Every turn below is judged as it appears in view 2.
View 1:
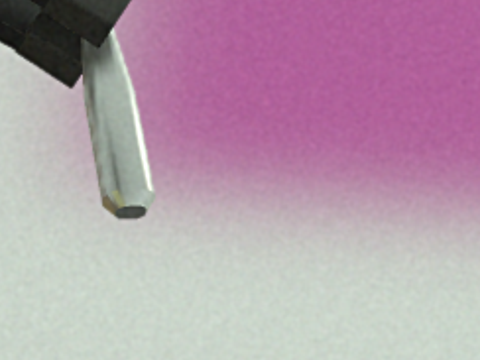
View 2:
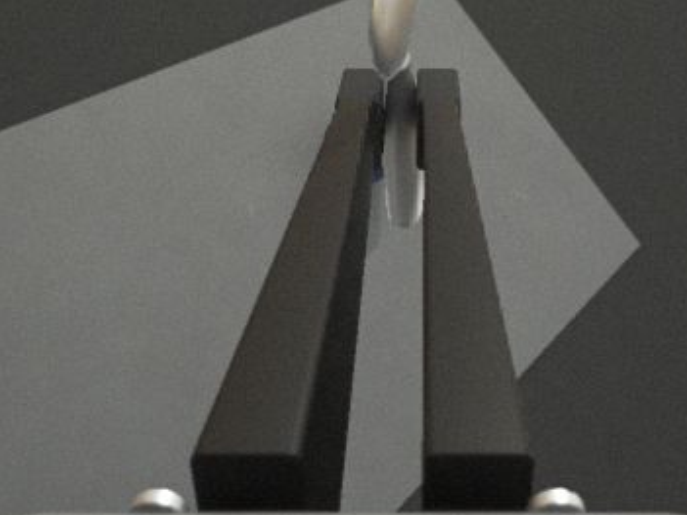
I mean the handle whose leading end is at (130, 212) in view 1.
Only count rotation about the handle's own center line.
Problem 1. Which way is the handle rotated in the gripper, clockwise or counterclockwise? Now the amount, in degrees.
Clockwise, 17°
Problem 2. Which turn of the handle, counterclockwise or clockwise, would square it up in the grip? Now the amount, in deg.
Counterclockwise, 17°
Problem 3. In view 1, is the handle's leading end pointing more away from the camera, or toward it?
Toward
